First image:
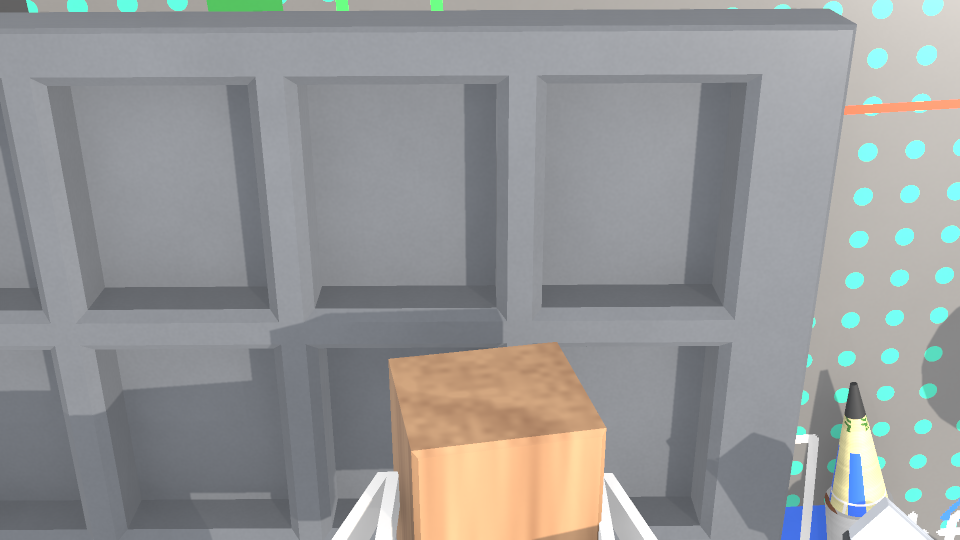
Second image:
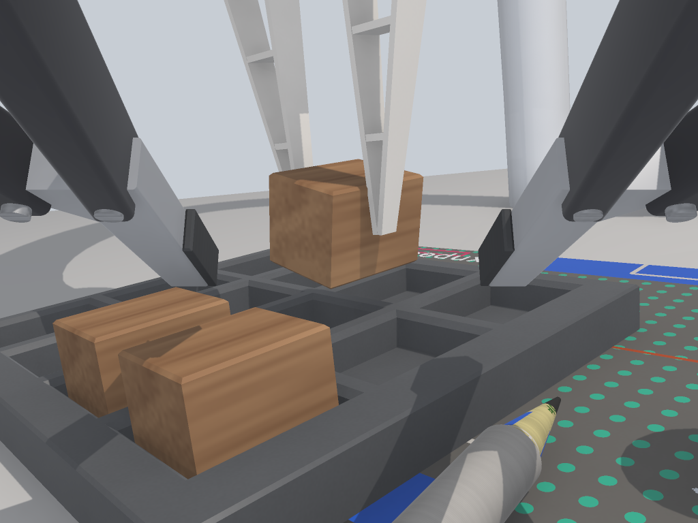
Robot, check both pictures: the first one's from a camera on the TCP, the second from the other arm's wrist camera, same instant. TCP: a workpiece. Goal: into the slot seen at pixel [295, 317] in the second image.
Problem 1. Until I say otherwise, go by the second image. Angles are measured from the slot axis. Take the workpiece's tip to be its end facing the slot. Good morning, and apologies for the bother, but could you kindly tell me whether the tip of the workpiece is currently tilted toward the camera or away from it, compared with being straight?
Away
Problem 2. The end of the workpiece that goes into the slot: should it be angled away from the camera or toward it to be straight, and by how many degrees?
Toward the camera, 9°
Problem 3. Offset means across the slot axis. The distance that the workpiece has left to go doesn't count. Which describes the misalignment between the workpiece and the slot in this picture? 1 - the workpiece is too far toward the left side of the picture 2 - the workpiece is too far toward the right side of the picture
2
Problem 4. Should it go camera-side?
No.
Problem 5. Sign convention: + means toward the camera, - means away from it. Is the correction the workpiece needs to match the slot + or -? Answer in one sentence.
The correction is -.
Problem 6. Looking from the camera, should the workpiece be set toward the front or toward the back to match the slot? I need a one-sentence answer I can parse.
It should be set toward the back.
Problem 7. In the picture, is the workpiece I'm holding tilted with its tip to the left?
Yes
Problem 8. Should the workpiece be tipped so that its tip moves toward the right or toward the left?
Its tip should move toward the right.
